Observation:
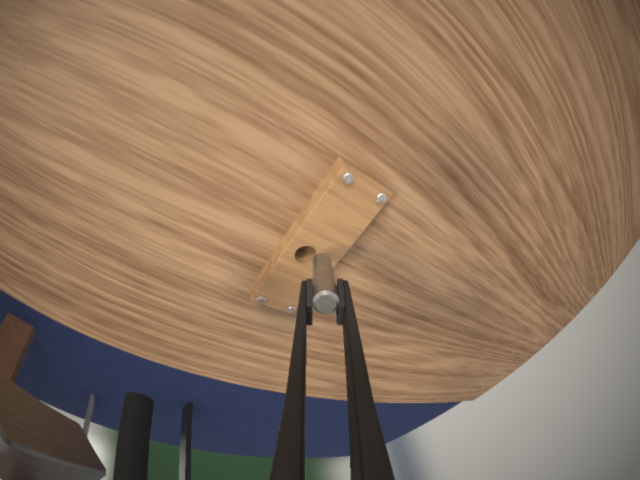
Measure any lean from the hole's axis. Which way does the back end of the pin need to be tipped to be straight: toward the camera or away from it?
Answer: The back end needs to be tipped away from the camera.
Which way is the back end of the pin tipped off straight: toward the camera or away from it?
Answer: The back end is tipped toward the camera.
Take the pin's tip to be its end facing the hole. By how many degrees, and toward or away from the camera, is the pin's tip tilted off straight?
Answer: 24 degrees, away from the camera.
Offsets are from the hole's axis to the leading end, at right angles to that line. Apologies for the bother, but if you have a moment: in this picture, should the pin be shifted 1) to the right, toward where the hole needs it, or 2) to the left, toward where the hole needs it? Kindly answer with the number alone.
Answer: 2
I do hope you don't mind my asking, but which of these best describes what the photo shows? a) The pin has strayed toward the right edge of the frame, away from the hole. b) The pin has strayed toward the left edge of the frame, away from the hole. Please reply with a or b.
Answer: a
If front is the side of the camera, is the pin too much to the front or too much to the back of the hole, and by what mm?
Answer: Too much to the front, 3.0 mm.
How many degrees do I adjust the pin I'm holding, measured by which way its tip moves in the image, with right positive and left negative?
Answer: -4°
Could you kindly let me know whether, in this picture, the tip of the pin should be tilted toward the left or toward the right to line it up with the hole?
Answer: The tip should be tilted toward the left.
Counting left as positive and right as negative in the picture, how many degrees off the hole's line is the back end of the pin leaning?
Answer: 4°
